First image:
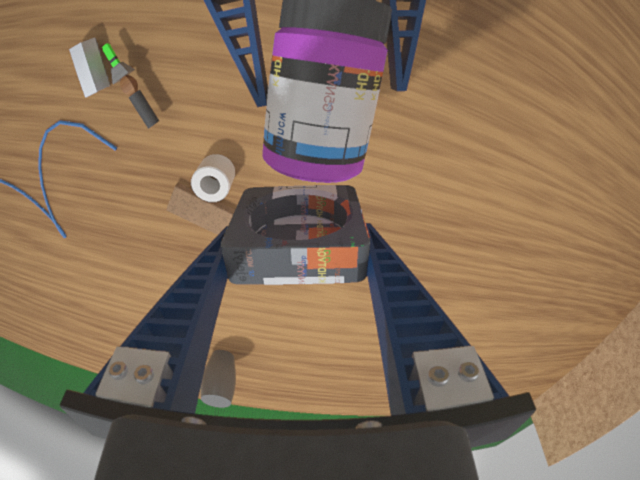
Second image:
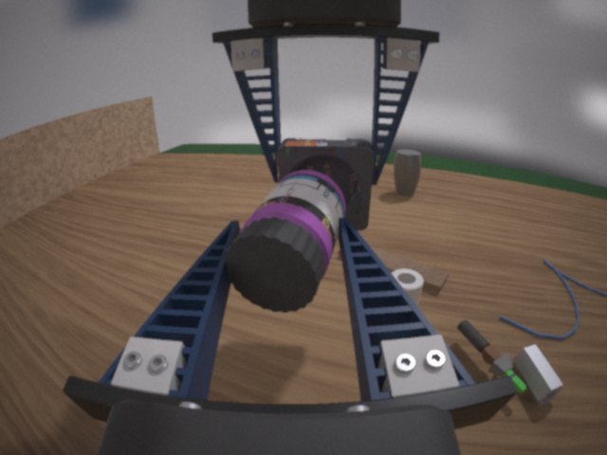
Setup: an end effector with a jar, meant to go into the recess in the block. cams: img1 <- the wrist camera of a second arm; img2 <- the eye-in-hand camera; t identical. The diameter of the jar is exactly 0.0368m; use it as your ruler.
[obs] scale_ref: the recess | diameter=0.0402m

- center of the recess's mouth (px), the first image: (297, 210)
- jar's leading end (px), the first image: (312, 163)
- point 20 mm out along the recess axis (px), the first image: (295, 163)
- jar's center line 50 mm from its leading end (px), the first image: (333, 26)
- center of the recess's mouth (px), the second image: (324, 191)
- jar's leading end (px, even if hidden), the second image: (309, 203)
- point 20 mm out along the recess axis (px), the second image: (322, 208)
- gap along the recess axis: 20.8 mm
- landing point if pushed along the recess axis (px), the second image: (313, 185)
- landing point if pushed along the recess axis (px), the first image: (313, 213)

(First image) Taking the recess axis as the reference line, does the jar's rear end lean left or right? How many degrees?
right, 9°

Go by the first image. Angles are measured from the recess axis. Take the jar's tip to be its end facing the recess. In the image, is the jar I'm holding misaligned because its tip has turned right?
No

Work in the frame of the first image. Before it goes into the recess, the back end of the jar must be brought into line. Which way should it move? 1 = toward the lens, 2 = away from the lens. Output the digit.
2

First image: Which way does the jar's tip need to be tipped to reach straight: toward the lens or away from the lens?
Toward the lens, by 2°.

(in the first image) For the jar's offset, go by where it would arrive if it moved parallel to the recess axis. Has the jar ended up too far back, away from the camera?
No

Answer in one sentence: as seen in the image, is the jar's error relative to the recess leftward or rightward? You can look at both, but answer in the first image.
Its error is rightward.

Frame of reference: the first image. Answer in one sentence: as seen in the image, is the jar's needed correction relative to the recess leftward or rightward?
Its needed correction is leftward.
